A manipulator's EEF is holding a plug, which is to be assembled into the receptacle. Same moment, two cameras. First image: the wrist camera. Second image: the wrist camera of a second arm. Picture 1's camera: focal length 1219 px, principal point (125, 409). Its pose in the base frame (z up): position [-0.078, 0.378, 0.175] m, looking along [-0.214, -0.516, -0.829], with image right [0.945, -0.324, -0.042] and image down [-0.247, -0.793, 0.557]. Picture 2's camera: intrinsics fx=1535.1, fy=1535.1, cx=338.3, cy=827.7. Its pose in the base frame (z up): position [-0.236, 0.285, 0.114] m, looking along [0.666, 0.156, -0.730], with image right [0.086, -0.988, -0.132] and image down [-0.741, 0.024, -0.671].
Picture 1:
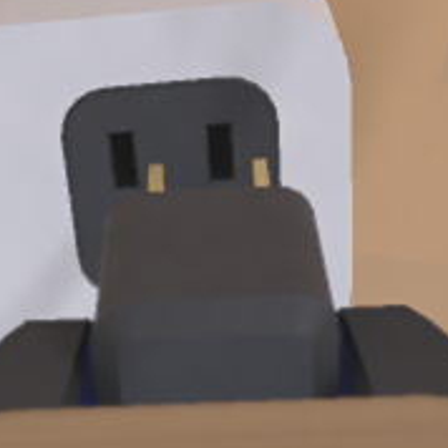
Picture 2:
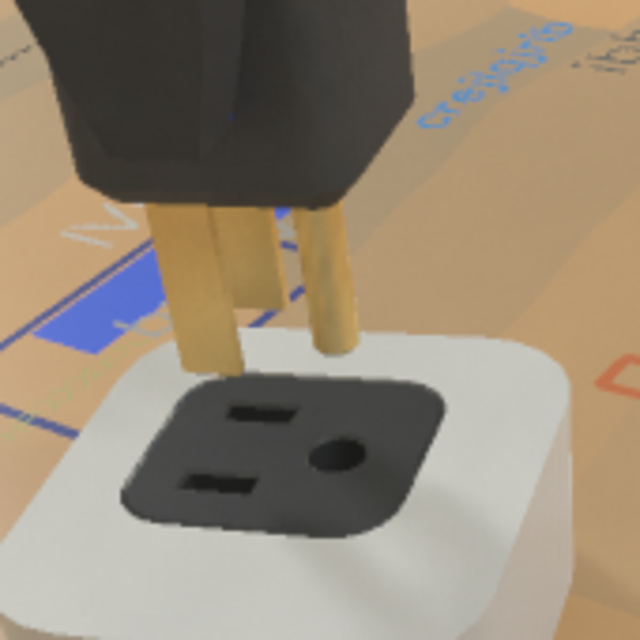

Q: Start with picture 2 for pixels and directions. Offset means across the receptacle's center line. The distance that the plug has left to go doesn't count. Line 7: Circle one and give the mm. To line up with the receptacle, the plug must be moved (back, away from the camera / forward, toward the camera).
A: Forward, toward the camera, 4.1 mm

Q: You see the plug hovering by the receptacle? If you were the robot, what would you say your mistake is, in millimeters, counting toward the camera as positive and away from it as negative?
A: -4.1 mm

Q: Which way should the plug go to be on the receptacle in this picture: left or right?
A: left

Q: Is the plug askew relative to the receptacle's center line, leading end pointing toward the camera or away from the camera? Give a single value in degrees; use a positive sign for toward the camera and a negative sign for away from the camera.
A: 0

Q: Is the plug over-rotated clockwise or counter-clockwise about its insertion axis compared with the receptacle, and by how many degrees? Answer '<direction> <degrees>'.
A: clockwise 2

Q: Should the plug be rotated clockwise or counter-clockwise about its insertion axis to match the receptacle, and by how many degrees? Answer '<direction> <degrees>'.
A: counter-clockwise 2
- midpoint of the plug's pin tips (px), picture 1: (209, 222)
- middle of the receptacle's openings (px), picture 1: (174, 194)
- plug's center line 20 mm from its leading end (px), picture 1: (212, 298)
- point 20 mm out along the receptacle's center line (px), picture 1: (173, 262)
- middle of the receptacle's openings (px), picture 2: (284, 449)
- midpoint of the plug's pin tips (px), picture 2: (283, 342)
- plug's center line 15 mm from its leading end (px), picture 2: (258, 200)
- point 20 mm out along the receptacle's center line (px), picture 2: (251, 271)
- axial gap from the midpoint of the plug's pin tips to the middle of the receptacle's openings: 9.7 mm
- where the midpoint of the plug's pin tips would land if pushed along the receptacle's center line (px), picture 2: (298, 424)
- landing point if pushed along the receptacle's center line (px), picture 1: (208, 191)

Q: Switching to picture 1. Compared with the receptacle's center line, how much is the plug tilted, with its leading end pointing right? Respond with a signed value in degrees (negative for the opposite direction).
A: 0
